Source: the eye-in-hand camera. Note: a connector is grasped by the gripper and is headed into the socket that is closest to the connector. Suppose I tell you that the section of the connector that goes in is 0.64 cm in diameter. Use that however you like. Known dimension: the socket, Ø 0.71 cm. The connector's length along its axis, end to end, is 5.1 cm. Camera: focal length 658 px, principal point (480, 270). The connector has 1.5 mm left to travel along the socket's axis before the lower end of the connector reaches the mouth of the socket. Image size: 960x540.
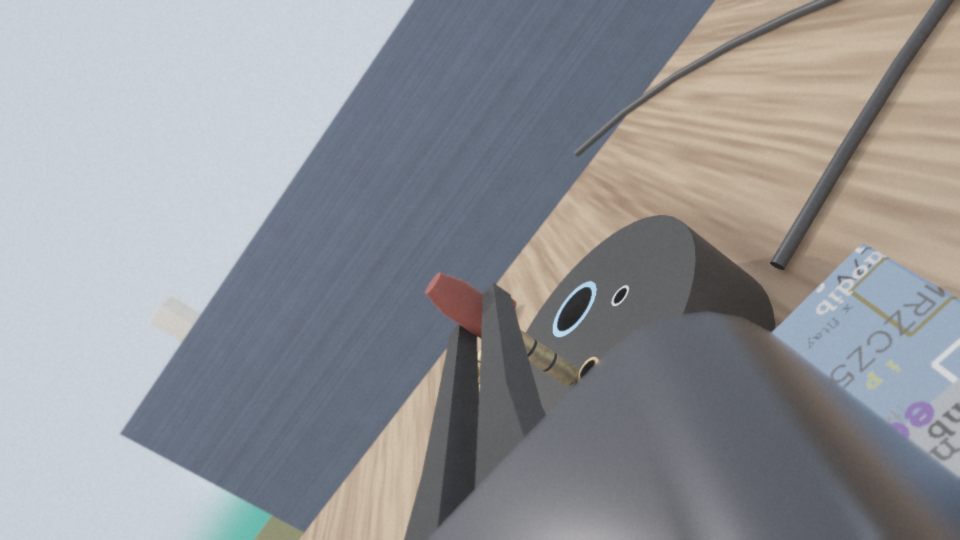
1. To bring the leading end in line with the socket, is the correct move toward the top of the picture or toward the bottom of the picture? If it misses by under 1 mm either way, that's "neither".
up
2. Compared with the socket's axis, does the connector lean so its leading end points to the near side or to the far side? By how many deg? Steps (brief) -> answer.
Leading end at (573, 378)
50 mm back along its center line: (437, 286)
If it were straight, that would be at (437, 286)
The difference has a component of 0.0 px to the far side
At about 0.72 px/mm, that's 0.0 / 0.72 = 0.0 mm
Its rear end leans asin(0.0 / 50) = 0° that way
Answer: 0°
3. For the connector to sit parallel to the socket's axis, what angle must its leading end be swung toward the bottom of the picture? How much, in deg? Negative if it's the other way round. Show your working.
Leading end at (573, 378)
50 mm back along its center line: (437, 286)
If it were straight, that would be at (437, 286)
The difference has a component of 0.0 px toward the bottom of the picture
At about 3.58 px/mm, that's 0.0 / 3.58 = 0.0 mm
Its rear end leans asin(0.0 / 50) = 0° that way
Answer: 0
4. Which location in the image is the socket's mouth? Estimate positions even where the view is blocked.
(587, 370)
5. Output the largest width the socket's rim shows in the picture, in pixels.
24 px
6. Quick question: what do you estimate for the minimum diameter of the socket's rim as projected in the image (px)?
11 px
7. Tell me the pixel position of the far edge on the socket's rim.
(583, 367)
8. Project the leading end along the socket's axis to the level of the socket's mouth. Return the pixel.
(577, 380)
